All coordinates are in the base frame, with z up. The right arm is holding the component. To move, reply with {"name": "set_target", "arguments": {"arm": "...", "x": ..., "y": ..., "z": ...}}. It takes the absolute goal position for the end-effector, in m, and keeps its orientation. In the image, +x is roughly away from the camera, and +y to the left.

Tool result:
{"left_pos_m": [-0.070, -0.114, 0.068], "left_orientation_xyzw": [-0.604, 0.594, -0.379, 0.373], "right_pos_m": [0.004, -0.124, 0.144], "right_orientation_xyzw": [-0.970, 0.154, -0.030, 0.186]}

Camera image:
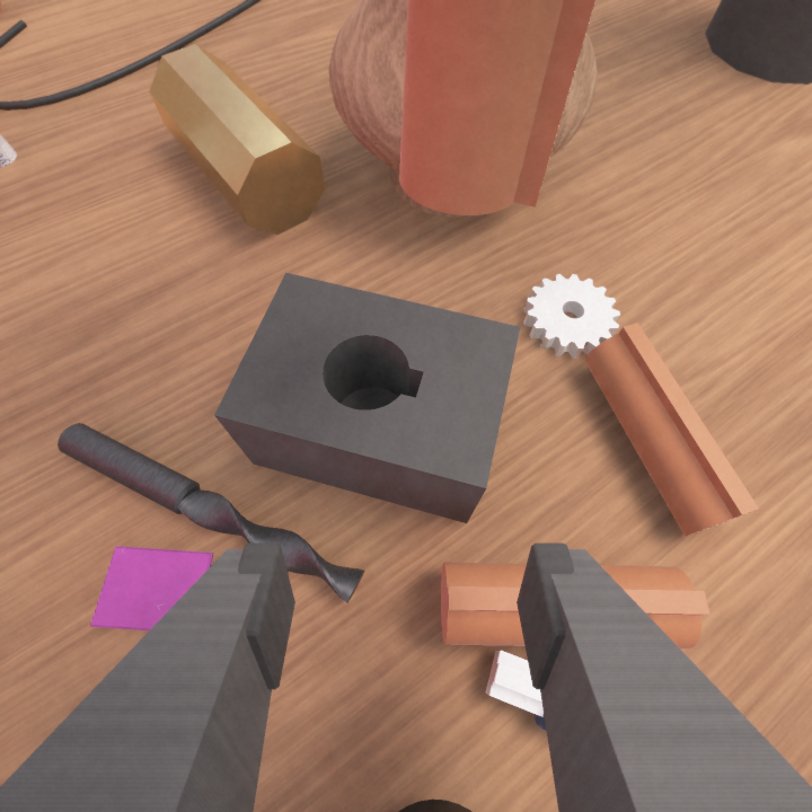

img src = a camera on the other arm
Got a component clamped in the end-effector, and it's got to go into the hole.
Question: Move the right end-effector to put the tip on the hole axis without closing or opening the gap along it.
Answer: {"name": "set_target", "arguments": {"arm": "right", "x": -0.001, "y": -0.104, "z": 0.144}}
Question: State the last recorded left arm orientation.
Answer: [-0.604, 0.594, -0.379, 0.373]
